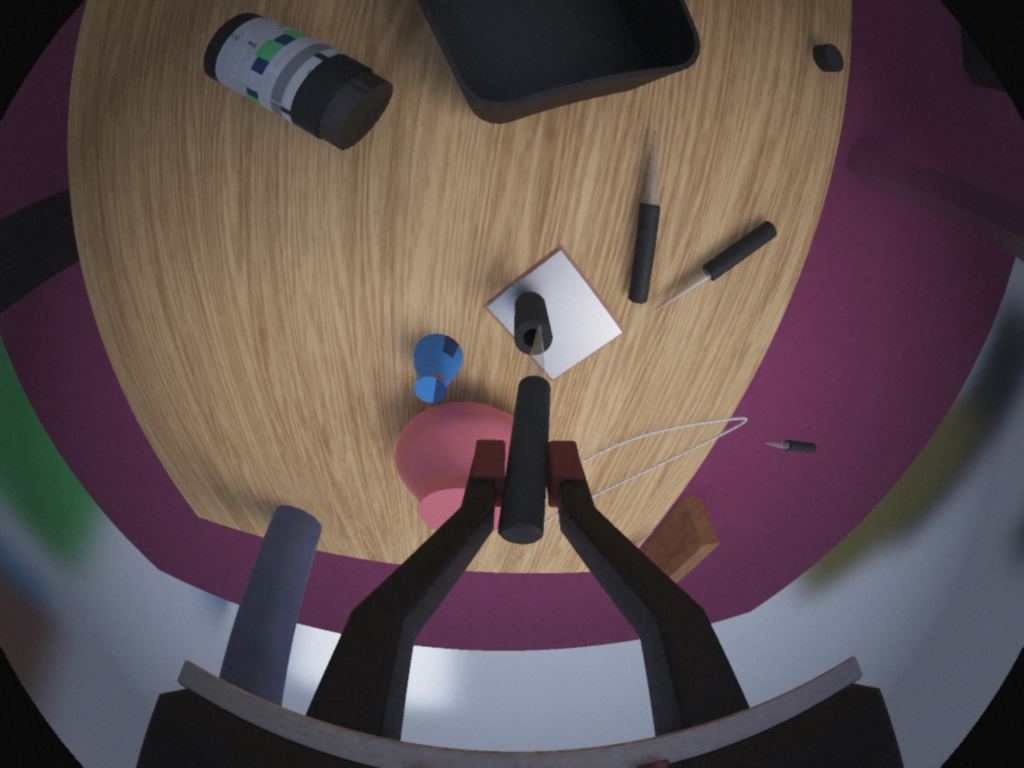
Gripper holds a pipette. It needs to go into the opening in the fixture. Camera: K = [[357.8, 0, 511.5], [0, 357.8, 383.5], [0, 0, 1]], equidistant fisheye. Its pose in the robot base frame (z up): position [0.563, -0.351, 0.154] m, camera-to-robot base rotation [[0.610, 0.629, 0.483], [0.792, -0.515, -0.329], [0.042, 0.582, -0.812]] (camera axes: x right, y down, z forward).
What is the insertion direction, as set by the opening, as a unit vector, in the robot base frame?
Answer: [0.09, 0.00, -1.00]
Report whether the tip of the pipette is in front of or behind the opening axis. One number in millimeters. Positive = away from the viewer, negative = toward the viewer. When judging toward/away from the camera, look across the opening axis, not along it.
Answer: -6.5
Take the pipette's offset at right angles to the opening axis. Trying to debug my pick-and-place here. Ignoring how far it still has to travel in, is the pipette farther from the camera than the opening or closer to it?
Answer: Closer
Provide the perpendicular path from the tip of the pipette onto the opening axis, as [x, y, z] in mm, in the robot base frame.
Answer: [3.9, -6.3, 0.3]
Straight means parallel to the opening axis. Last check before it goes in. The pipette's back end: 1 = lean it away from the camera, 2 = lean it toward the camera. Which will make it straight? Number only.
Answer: 2
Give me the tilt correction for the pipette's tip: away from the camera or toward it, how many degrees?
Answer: Away from the camera, 8°
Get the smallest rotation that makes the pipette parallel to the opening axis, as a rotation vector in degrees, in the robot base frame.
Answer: [-9, -4, -1]
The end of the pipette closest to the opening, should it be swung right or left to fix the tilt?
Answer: It should be swung left.
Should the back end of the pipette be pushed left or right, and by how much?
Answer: Right, 6°
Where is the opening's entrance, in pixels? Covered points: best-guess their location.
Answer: (533, 338)
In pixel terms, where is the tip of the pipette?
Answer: (539, 326)
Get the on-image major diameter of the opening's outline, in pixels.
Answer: 21
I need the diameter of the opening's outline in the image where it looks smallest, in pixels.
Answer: 19
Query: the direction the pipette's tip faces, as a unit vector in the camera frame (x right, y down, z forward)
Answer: [0.10, -0.65, 0.76]
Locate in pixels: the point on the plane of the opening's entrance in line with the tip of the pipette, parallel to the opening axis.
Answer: (539, 324)
